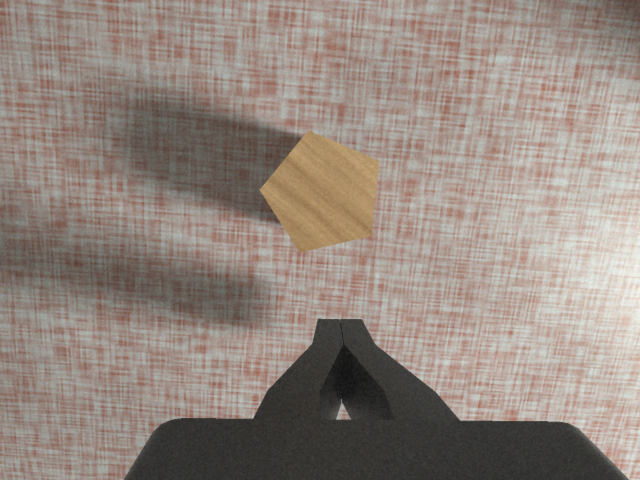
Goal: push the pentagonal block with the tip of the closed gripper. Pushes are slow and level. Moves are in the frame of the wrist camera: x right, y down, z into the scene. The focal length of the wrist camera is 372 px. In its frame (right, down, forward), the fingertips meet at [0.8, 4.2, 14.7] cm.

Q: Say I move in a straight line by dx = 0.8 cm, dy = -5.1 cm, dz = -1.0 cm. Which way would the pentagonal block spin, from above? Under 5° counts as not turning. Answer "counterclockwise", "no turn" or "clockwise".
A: counterclockwise

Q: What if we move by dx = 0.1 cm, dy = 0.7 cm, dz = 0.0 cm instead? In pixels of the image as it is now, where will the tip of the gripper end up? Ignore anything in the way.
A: [341, 364]

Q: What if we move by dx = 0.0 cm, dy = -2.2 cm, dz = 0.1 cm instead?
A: [339, 289]

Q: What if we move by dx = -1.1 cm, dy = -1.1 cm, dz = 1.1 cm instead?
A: [312, 311]

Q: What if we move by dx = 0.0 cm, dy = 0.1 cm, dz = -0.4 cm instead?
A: [339, 349]

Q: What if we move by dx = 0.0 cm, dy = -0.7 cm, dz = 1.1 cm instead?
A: [337, 320]
